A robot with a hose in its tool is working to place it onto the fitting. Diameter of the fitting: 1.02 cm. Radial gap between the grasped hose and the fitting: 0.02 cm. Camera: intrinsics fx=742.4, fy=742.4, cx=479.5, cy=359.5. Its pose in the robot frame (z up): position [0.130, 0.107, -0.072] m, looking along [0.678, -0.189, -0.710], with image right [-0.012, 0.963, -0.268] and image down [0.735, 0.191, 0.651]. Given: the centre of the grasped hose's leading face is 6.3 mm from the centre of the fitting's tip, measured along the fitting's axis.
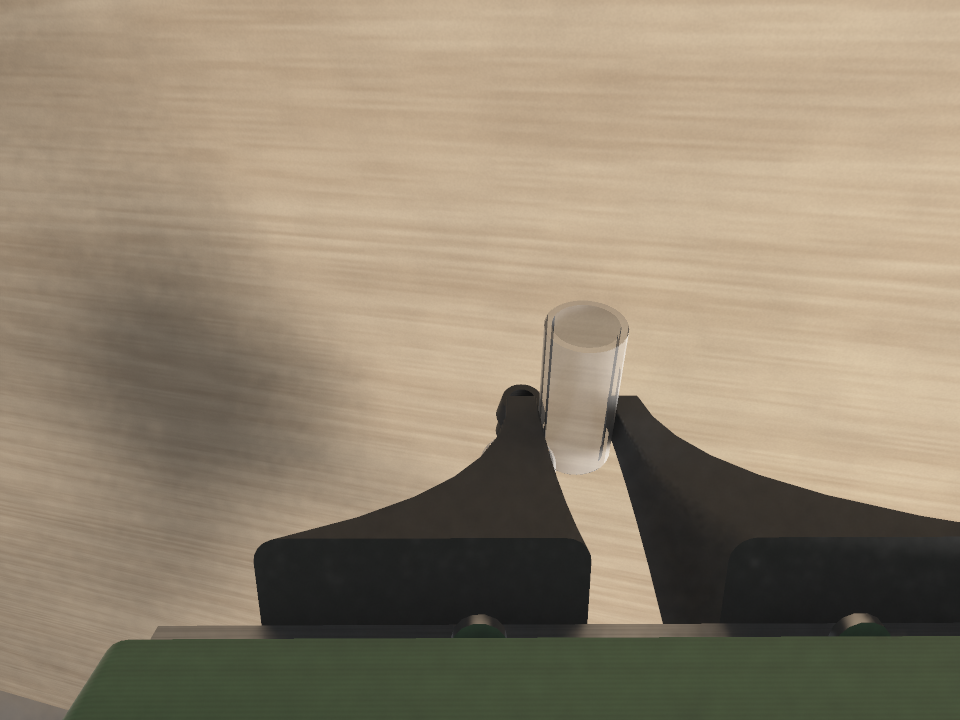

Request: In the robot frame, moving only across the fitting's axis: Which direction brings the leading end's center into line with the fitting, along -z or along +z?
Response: -z
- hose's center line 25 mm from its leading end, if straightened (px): [587, 346]
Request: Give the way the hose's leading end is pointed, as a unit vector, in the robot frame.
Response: [1.00, 0.02, 0.02]
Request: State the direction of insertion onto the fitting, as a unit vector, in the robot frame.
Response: [1.00, 0.00, -0.04]
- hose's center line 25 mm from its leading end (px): [584, 338]
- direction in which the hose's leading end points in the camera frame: [0.00, 0.75, 0.66]
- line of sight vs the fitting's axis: 42 degrees
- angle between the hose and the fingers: 70 degrees
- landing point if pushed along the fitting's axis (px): [569, 468]
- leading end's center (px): [572, 447]
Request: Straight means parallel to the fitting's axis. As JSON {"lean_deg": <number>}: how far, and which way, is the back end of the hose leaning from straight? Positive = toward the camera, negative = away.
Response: {"lean_deg": -4}
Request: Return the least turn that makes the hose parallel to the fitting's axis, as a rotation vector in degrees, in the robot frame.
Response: [0, 4, -1]
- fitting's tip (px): [521, 398]
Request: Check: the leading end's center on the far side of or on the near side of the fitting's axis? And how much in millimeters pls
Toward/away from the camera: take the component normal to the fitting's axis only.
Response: near side, 16.1 mm
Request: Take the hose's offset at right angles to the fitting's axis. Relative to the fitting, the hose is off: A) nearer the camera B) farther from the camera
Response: A
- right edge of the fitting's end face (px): [541, 400]
